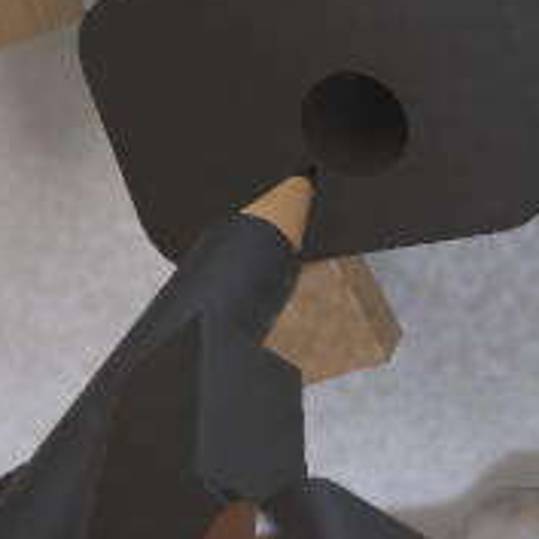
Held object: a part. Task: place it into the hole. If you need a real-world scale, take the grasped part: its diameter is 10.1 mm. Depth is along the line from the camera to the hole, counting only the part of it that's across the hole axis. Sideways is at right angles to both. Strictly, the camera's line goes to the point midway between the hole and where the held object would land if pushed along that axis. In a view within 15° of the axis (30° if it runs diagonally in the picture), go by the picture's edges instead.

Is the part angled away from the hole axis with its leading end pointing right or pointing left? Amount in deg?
Left, 3 degrees

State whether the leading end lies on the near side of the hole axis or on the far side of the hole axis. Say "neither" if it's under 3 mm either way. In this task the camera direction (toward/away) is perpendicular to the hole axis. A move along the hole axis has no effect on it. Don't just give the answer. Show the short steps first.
Leading end at (312, 168), hole at (353, 125)
Gap along the axis ≈ 4.1 mm
Pushed straight in, it lands at (325, 152)
Its miss has a component of 39.4 px to the far side
Scale that way ≈ 7.95 px/mm
Offset = 39.4 / 7.95 = 5.0 mm
Final answer: Far side

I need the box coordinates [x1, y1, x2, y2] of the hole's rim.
[300, 72, 408, 176]

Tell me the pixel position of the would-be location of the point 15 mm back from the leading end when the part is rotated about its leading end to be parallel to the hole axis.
(261, 232)
